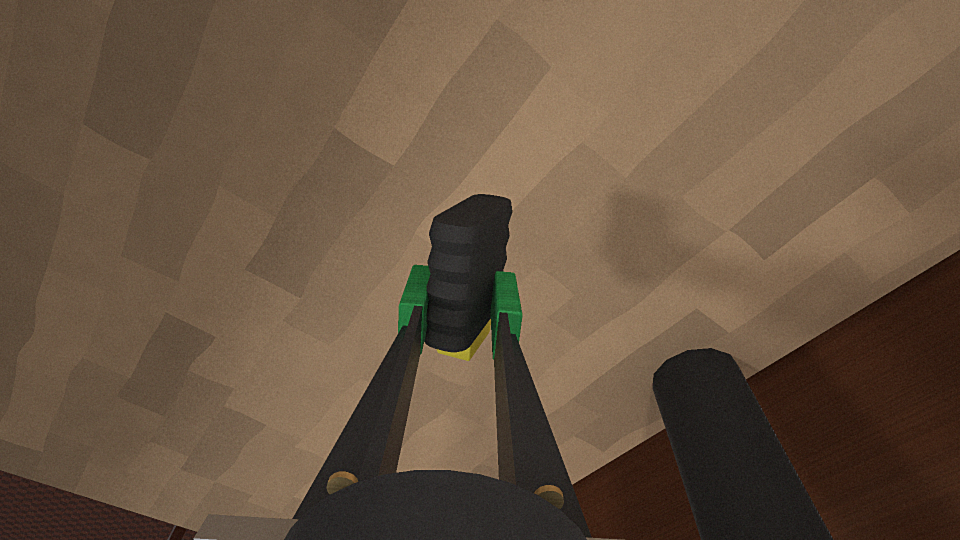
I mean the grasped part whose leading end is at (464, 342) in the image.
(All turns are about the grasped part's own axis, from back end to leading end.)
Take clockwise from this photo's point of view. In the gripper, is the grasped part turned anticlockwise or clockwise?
Clockwise
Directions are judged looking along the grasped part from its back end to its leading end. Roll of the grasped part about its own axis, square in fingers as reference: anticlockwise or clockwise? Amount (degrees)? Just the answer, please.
Clockwise, 19°
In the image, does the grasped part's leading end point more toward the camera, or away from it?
Away
